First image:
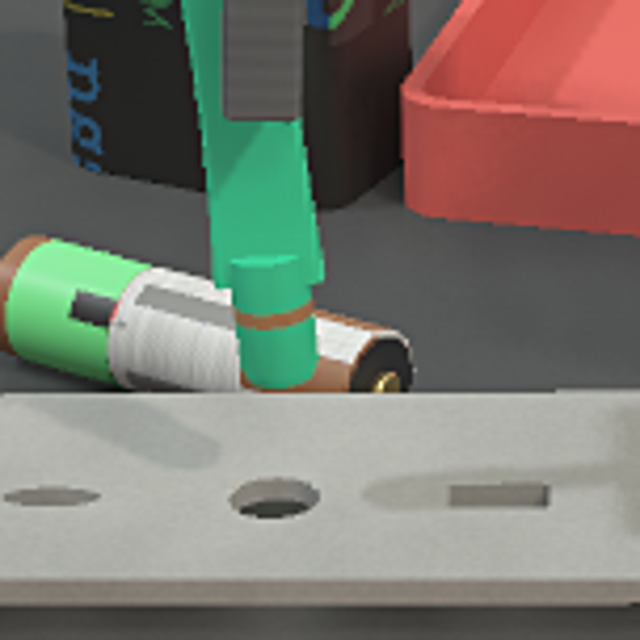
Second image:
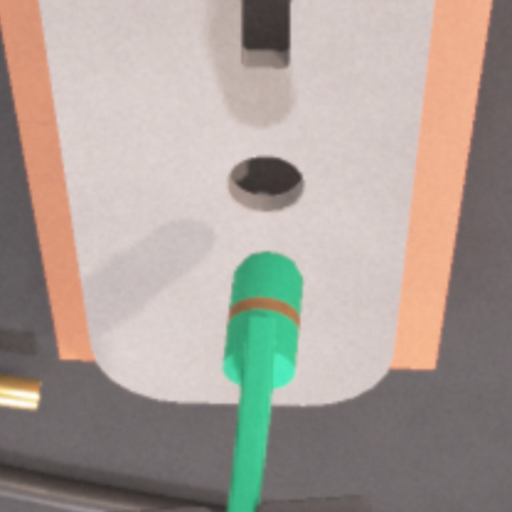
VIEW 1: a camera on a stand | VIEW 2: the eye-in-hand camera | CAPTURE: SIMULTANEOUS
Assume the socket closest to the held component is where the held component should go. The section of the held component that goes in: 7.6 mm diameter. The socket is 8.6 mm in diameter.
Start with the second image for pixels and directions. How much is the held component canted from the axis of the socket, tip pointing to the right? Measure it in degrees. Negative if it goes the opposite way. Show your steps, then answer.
Tip at [269, 269]
20 mm back along its center line: [252, 429]
If it were straight, that would be at [262, 421]
The difference has a component of 9.9 px to the left
At about 9.97 px/mm, that's 9.9 / 9.97 = 1.0 mm
Its tail end leans asin(1.0 / 20) = 3° that way, so its tip points to the right
Final answer: 3
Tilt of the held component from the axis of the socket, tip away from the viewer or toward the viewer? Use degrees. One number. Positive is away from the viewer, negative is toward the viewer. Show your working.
If it were straight, the held component would be seen about 48° from end-on
It's seen about 53° from end-on
Its tail end leans 53 - 48 = 5° away from the viewer, so its tip points toward the viewer
Final answer: -5
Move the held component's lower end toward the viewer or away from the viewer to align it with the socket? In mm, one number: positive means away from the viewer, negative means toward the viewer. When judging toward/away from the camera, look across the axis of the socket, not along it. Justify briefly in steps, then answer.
The second image: tip at [269, 269], socket at [265, 185]
The first image: tip at [281, 375], socket at [274, 496]
Let g be the gap along the axis, d the offset away from the second image's camera, and s the offset to the right in the second image
s ≈ 0.8 mm
In the second image it looks 8.7 mm out along the axis: 0.71 g + 0.7 d = 8.7
In the first image it looks 1.2 mm across the axis (right is positive): -0.99 d - 0.12 s = 1.2
Solving: g = 13.5 mm, d = -1.3 mm
Final answer: 1.3
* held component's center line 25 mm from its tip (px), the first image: [251, 131]
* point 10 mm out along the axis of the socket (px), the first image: [270, 404]
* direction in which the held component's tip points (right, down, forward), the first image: [0.10, 0.93, 0.35]
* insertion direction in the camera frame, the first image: [0.03, 0.92, 0.40]
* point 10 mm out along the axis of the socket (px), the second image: [262, 252]
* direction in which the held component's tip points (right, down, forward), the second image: [0.09, -0.88, 0.46]
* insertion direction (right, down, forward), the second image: [0.04, -0.85, 0.53]
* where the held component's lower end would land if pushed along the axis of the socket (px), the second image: [273, 177]
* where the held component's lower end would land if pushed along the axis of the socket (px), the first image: [286, 500]
